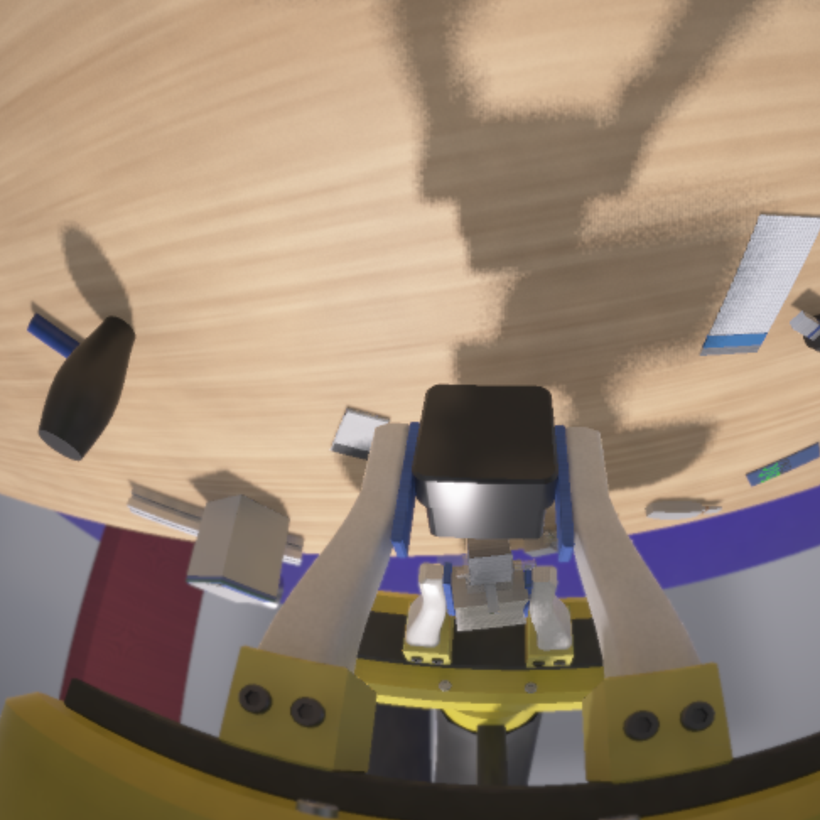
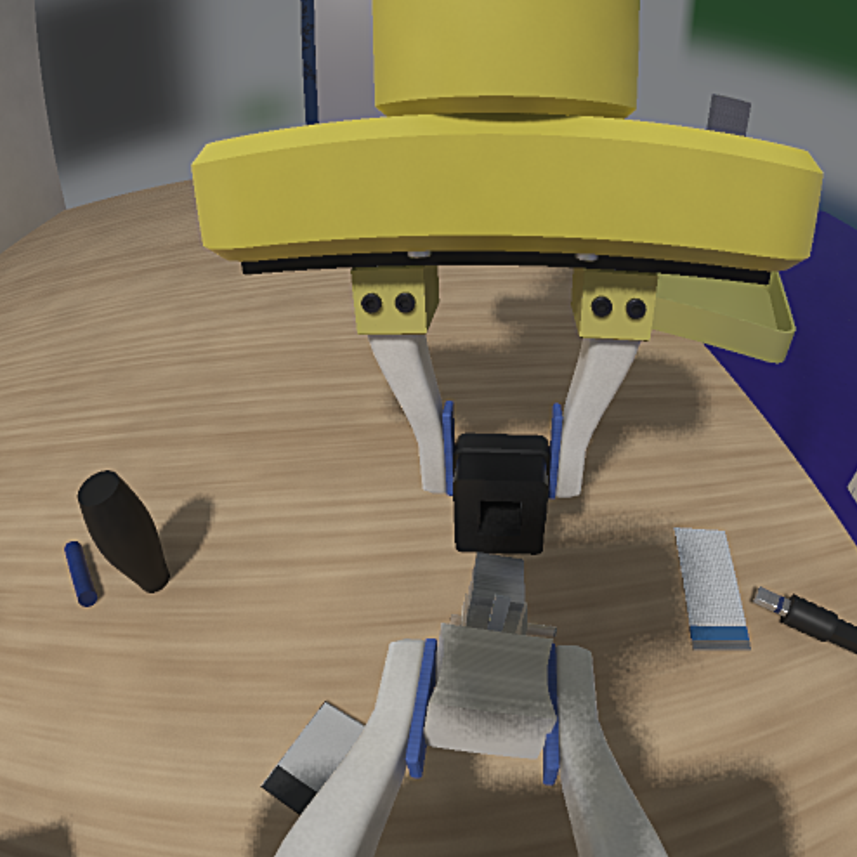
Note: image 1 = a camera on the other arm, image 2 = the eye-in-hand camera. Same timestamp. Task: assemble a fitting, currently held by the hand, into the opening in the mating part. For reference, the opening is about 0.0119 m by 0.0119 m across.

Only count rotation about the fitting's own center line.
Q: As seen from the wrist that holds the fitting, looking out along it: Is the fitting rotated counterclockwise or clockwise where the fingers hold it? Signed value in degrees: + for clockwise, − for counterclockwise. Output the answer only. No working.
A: 9
